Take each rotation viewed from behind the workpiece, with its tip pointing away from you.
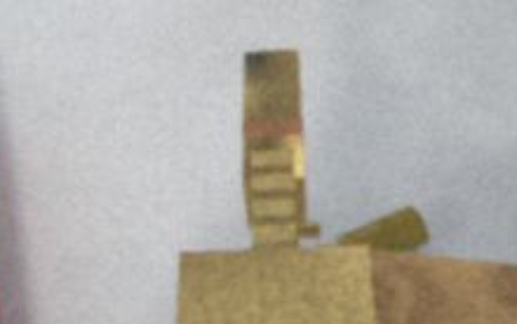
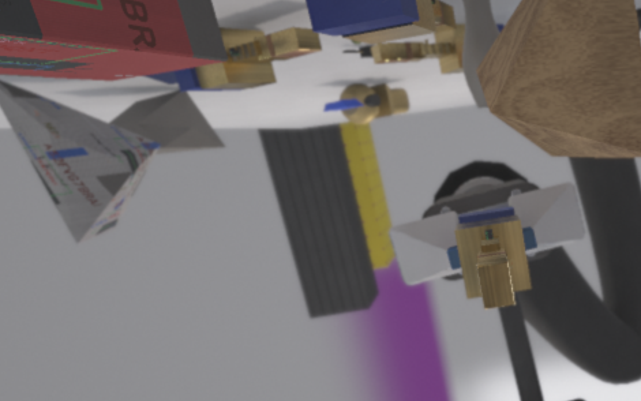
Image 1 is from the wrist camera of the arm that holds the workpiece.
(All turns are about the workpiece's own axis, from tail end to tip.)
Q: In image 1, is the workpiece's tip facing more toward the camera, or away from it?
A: away

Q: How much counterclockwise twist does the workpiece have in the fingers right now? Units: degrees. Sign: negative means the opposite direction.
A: 6
